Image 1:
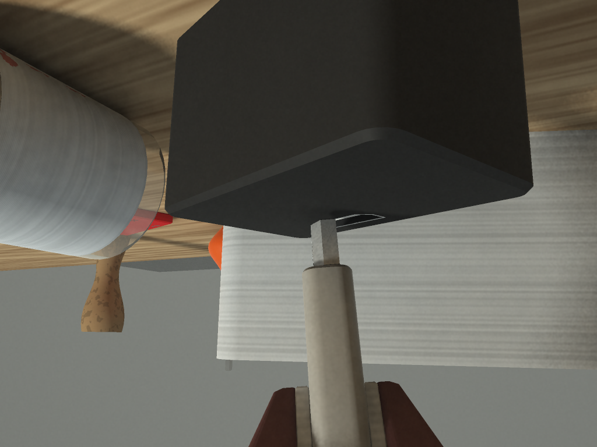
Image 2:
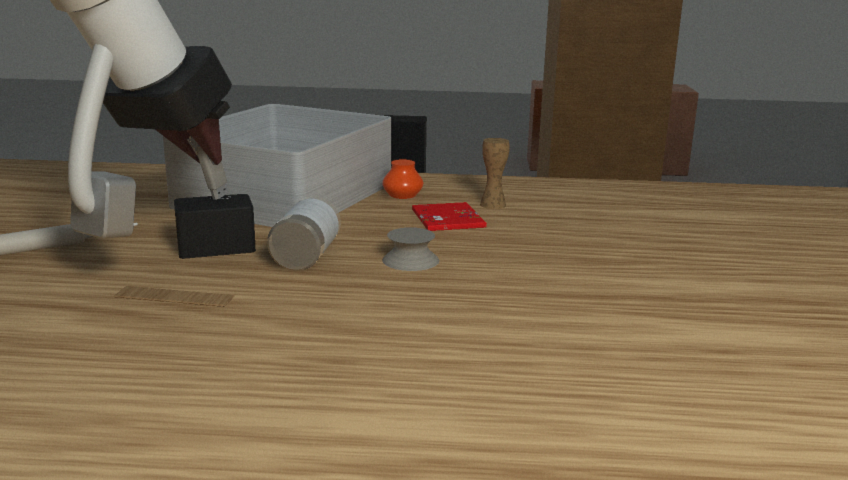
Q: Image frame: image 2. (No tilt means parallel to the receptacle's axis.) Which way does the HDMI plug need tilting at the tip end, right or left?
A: Left
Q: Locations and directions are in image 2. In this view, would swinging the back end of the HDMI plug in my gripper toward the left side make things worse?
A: Yes
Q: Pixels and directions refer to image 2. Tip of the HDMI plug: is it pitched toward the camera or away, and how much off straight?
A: Away, 6°
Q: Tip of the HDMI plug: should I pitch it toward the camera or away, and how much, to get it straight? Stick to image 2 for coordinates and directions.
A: Toward, 6°
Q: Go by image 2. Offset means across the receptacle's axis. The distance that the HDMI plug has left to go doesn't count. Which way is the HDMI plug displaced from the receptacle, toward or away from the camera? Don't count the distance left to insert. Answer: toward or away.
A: toward
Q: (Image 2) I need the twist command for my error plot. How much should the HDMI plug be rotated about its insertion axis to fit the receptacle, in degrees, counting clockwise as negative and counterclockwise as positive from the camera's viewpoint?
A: -42°
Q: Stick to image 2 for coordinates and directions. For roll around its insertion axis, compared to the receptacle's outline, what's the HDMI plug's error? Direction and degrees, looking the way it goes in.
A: Counterclockwise 42°
